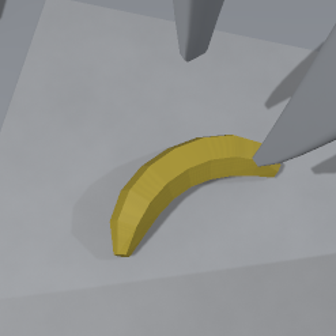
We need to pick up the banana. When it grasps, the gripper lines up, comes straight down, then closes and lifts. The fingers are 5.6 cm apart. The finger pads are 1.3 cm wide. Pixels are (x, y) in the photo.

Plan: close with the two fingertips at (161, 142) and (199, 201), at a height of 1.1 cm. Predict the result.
It's held firmly, and lifts cleanly.
